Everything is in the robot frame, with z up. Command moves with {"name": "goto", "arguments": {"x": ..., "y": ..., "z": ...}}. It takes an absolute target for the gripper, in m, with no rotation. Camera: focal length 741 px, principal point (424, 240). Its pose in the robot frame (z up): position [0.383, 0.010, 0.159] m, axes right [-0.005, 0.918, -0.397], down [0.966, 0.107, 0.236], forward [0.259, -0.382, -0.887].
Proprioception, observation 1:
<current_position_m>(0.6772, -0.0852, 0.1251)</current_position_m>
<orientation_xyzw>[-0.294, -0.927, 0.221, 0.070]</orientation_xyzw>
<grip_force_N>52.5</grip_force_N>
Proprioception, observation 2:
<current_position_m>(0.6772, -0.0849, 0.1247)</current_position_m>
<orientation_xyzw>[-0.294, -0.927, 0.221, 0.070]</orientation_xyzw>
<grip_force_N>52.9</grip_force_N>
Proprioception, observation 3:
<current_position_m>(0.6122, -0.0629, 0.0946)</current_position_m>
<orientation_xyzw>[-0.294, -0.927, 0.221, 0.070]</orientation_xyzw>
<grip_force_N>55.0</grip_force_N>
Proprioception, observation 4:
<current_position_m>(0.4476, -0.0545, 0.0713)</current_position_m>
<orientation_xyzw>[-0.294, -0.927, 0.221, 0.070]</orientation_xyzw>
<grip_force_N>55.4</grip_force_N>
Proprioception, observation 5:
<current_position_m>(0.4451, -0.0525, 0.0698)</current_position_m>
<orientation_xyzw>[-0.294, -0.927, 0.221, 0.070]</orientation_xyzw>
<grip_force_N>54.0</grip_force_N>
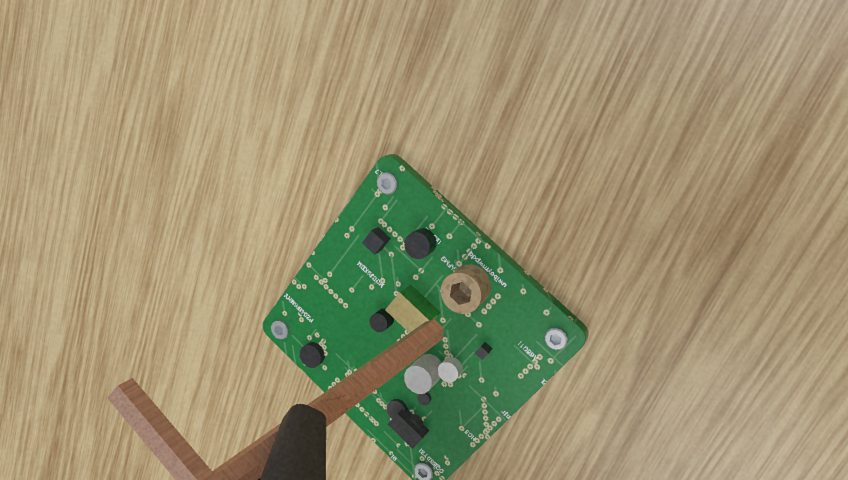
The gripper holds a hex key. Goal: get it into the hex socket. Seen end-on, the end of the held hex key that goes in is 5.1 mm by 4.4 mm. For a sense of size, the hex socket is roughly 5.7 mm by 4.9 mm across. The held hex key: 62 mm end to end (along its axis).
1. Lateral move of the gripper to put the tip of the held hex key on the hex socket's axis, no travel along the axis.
{"name": "goto", "arguments": {"x": 0.4428, "y": -0.0534, "z": 0.0698}}

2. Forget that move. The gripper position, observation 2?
(0.6772, -0.0849, 0.1247)
